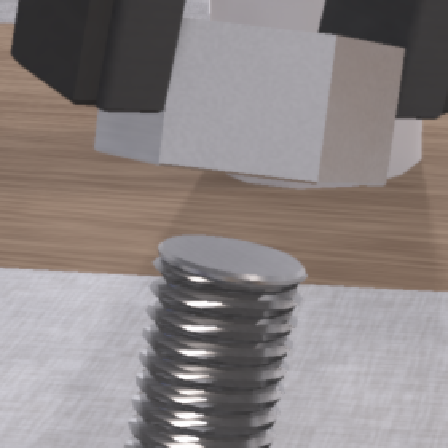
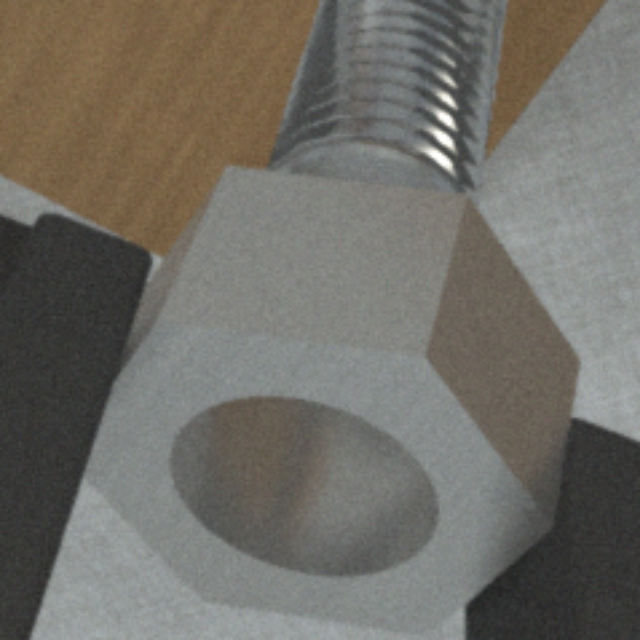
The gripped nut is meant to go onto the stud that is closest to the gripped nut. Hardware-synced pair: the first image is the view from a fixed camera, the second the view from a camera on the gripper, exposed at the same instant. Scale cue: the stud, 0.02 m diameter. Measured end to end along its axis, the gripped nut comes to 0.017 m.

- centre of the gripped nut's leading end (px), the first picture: [239, 168]
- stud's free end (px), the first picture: [232, 254]
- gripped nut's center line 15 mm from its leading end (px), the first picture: [254, 47]
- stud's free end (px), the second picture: [361, 239]
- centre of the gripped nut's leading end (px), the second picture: [355, 327]
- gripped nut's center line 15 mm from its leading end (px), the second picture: [309, 470]
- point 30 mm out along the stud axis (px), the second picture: [305, 485]
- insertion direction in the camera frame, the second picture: [0.08, -0.56, 0.83]
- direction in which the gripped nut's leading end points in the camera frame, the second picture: [0.17, -0.64, 0.75]
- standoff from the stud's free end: 11.3 mm
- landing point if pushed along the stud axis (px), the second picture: [372, 246]
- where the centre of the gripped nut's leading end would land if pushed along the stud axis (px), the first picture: [224, 254]
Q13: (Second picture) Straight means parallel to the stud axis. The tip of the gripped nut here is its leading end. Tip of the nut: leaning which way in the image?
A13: Right
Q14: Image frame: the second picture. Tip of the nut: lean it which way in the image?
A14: Left
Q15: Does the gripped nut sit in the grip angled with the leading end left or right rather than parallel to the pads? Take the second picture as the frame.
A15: right
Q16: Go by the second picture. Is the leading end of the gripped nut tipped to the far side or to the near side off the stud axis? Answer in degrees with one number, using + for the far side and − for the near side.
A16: -7
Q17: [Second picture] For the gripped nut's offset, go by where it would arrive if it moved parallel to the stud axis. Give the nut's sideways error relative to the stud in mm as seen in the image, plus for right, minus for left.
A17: +1.1 mm
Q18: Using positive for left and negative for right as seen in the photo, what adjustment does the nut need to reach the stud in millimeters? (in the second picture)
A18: +1.1 mm
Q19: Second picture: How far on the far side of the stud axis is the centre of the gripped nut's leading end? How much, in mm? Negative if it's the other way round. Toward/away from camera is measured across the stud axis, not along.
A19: 0.4
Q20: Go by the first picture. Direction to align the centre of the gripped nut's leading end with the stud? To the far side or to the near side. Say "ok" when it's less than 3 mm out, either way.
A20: ok
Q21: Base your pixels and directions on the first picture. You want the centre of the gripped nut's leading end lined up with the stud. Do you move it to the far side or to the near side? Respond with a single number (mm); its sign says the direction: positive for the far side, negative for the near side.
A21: 0.5
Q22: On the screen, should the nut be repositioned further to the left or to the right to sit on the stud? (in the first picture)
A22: It should be repositioned further to the right.
